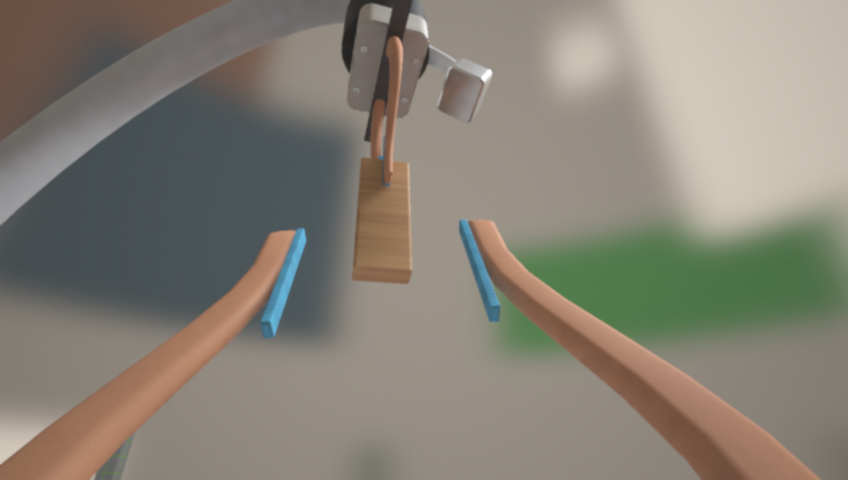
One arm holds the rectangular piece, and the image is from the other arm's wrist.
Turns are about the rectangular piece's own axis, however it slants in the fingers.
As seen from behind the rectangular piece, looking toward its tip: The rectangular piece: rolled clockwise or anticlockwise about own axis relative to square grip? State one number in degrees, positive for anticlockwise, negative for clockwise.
-5
